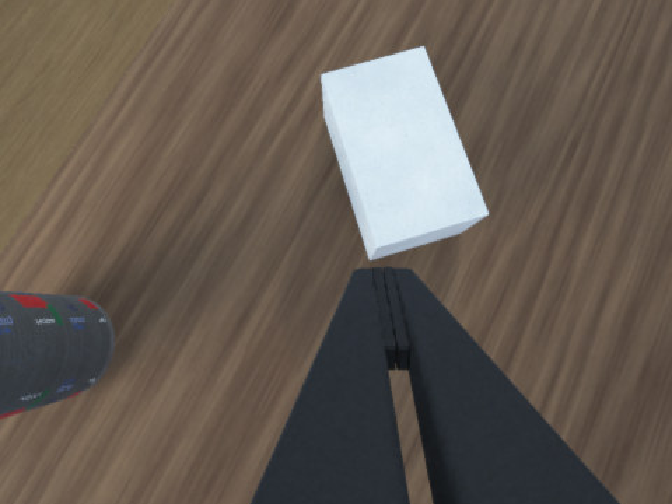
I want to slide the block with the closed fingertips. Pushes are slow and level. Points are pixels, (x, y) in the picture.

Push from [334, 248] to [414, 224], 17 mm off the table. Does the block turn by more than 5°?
Yes
